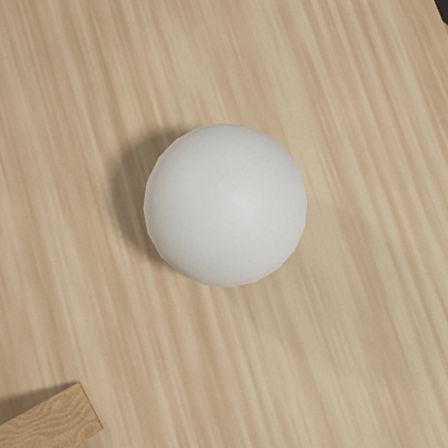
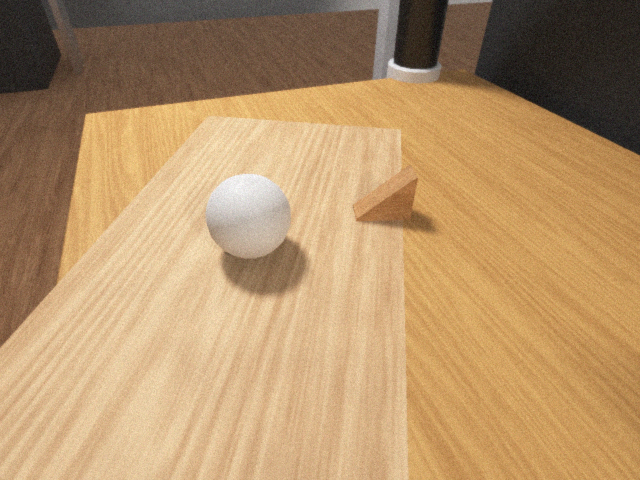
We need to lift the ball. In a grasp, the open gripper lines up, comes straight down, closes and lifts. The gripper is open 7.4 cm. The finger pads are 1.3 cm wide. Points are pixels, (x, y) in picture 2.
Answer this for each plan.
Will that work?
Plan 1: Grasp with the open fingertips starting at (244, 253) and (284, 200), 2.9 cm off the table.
Yes.
